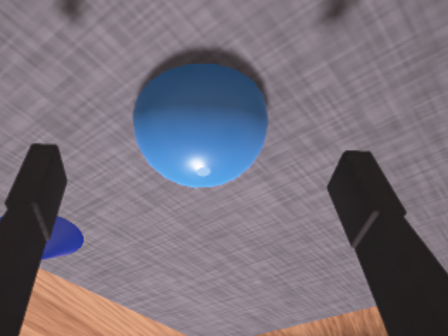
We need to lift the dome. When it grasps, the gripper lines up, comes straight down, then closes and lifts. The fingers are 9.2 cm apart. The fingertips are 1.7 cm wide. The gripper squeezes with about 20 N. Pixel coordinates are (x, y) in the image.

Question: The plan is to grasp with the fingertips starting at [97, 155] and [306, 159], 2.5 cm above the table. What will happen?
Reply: It slips out of the fingers as they lift.
